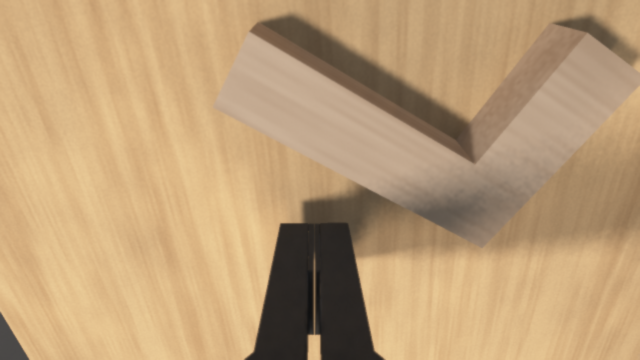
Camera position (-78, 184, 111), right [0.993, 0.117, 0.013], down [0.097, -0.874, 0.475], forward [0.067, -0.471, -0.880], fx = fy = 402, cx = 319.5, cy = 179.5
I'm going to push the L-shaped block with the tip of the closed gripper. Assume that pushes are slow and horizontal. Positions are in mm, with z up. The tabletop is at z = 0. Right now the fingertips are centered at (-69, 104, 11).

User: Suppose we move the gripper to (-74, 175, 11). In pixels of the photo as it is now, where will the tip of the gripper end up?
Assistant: (325, 9)

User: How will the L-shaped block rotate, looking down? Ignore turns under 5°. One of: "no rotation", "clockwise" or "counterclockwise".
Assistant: clockwise
